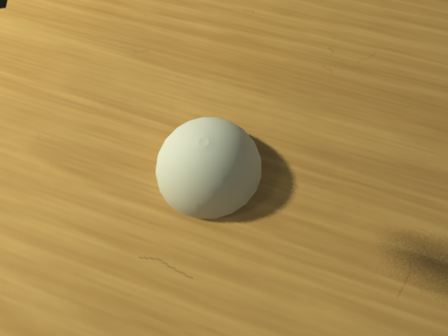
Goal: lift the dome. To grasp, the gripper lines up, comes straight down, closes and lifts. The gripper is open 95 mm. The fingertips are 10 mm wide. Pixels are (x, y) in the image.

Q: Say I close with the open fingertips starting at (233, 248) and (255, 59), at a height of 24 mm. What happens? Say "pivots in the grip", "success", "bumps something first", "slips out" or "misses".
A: misses
